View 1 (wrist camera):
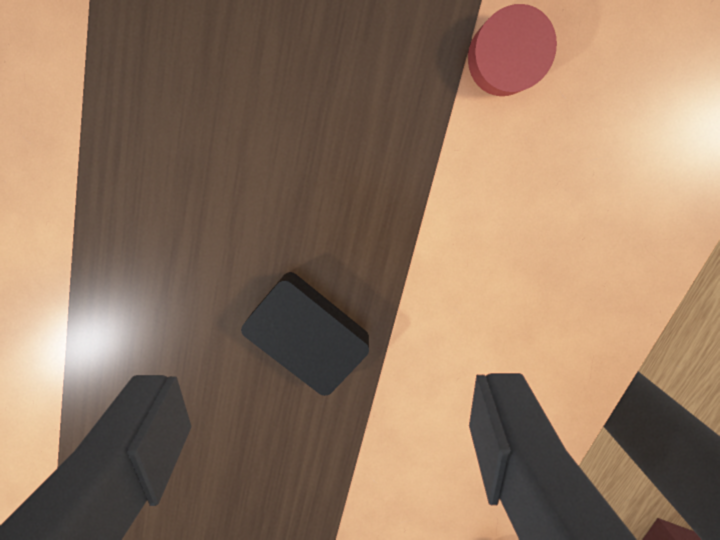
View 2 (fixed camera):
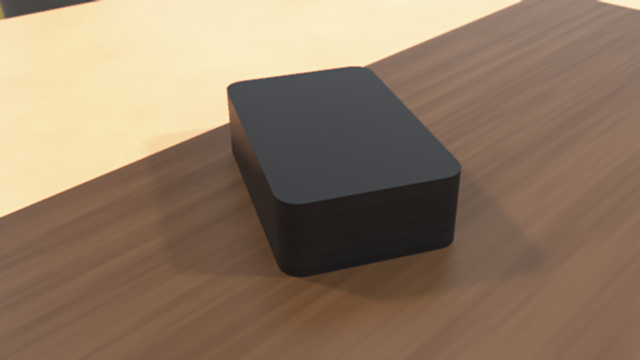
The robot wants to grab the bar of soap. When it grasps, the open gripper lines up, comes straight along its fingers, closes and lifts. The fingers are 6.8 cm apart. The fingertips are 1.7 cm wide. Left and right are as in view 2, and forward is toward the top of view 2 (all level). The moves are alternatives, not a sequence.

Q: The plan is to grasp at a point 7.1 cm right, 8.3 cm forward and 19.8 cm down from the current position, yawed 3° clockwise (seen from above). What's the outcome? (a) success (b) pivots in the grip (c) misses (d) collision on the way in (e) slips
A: e

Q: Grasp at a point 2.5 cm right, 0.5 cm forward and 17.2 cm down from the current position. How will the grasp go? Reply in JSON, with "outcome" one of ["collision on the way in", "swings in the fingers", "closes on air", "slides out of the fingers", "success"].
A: {"outcome": "closes on air"}

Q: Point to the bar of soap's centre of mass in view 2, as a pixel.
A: (331, 156)

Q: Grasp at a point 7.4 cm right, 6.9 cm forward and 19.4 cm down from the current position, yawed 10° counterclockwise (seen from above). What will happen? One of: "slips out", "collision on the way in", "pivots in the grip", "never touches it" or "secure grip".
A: slips out

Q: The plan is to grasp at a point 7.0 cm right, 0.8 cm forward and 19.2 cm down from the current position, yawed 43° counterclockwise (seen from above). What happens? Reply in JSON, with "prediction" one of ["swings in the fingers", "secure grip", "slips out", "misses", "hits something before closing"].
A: {"prediction": "secure grip"}

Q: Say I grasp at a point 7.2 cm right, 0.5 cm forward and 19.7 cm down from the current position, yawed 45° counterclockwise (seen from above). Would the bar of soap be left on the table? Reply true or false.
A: false
